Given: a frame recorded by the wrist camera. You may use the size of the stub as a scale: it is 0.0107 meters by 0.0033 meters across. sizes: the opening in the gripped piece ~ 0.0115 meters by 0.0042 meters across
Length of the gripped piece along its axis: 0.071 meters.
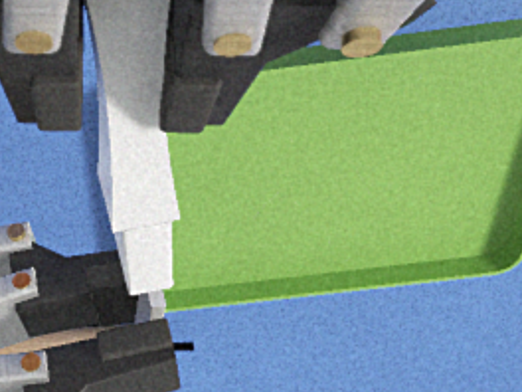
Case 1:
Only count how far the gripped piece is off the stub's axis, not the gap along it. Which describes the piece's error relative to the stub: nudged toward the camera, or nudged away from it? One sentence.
It's nudged toward the camera.

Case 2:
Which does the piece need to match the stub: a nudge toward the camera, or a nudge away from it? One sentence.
It needs a nudge away from the camera.

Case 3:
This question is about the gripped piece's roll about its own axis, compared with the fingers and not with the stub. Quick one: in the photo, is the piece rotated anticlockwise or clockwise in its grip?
It's rotated anticlockwise in its grip.

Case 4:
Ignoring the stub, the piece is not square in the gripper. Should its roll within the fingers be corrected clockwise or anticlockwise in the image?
Clockwise

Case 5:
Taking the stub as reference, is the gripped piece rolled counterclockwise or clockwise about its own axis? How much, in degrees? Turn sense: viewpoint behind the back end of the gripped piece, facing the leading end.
2° counterclockwise

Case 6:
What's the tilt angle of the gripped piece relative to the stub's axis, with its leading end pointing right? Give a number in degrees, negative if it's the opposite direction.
8

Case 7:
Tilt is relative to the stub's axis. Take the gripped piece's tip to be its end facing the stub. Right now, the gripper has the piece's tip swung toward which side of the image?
Right

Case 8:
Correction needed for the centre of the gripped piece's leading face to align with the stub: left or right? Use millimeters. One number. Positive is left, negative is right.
-3.2

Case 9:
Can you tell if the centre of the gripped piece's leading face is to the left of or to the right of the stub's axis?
left

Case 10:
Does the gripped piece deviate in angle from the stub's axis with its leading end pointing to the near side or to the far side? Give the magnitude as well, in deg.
1° to the near side

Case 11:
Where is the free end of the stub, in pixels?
[154, 286]

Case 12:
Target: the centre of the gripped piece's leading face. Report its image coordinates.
[142, 261]

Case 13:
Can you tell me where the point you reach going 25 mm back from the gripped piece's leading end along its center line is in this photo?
[136, 175]

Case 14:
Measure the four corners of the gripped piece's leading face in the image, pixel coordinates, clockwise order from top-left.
[114, 236], [155, 228], [173, 287], [129, 296]

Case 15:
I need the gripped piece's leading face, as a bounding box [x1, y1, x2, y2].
[114, 228, 173, 296]

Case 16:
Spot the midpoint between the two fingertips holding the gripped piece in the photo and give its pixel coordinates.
[120, 78]

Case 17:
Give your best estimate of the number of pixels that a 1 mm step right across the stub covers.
4.5

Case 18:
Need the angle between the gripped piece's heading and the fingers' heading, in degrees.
26

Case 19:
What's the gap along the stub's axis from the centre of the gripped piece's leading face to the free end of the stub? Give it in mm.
11.7 mm

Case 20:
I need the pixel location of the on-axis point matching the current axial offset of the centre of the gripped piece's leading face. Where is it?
[159, 255]

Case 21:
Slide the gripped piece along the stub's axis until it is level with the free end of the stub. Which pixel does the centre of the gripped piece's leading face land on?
[138, 292]
